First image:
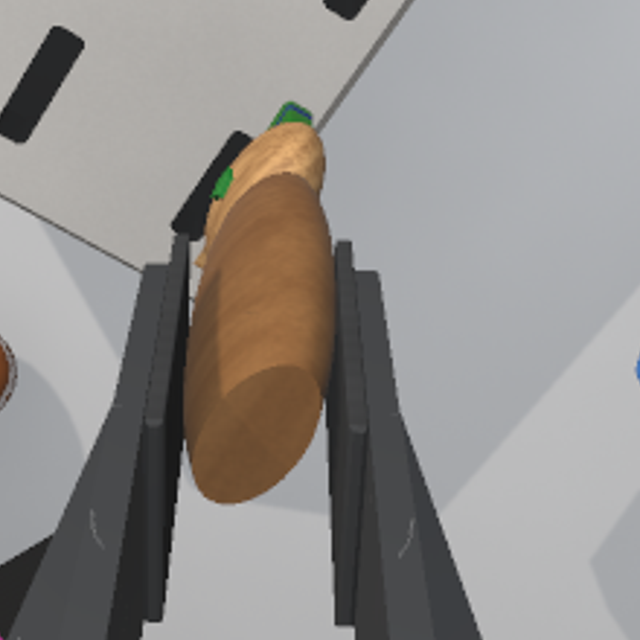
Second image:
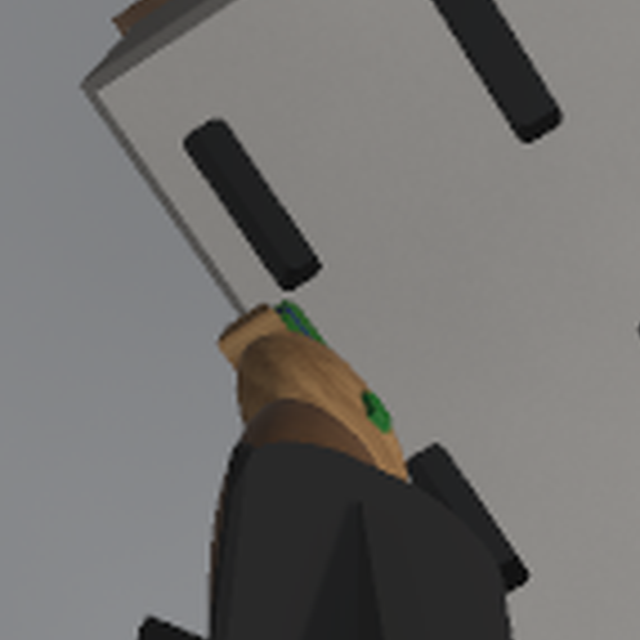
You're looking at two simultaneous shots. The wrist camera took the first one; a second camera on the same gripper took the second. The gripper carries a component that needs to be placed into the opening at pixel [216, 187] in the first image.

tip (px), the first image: (266, 150)
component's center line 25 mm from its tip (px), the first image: (263, 228)
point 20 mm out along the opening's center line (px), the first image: (206, 255)
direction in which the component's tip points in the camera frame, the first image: [-0.03, -0.43, 0.90]
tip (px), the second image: (324, 365)
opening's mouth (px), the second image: (253, 205)
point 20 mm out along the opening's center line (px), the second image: (231, 260)
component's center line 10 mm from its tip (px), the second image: (323, 405)
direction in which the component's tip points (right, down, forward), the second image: [-0.03, -0.43, 0.90]
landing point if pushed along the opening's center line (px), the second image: (333, 323)
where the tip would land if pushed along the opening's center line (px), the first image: (269, 108)
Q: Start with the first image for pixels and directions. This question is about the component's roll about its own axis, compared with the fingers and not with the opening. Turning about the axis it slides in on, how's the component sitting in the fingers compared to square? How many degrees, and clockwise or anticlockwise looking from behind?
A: 29 degrees clockwise
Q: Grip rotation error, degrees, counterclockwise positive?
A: -29°
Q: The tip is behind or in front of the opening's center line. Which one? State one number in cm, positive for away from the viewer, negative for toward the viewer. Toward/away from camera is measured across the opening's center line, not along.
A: -1.33
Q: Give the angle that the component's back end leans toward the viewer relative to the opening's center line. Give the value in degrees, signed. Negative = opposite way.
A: 4
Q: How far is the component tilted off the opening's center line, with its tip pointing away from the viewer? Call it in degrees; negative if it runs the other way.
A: 4
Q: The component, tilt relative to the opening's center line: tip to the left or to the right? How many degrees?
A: 1° left
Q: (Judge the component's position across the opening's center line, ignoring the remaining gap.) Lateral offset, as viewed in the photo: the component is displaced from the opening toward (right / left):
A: Right
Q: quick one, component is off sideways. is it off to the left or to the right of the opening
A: to the right
